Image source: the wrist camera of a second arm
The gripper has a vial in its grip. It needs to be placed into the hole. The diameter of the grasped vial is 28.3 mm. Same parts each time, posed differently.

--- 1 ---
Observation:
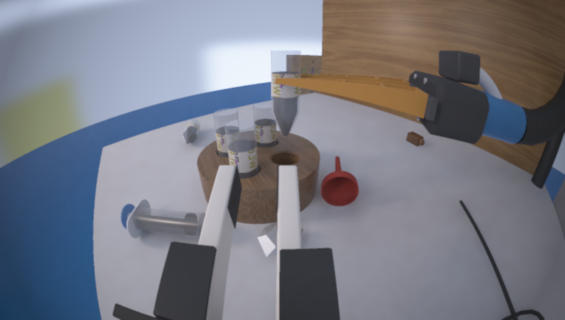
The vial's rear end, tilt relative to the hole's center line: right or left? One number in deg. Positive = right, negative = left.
0
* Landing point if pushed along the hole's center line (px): [285, 157]
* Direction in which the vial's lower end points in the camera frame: [0.00, 0.87, 0.49]

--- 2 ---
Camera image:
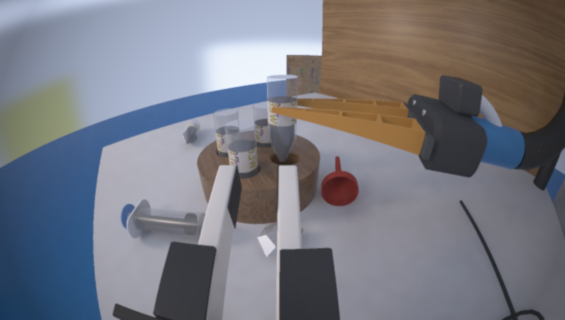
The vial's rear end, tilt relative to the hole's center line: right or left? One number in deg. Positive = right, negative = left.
0
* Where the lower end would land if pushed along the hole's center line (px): [282, 161]
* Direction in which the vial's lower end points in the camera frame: [0.00, 0.86, 0.50]

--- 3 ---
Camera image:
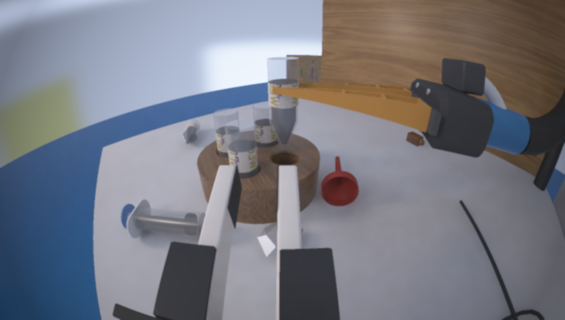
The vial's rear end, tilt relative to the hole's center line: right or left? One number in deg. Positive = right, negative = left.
-1
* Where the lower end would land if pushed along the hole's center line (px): [284, 160]
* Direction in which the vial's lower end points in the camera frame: [0.02, 0.84, 0.54]

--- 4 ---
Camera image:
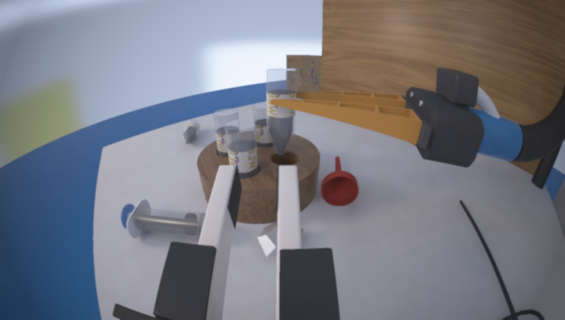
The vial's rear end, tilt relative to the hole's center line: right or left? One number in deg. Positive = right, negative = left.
1
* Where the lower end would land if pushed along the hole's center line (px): [280, 160]
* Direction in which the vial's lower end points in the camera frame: [-0.01, 0.88, 0.47]
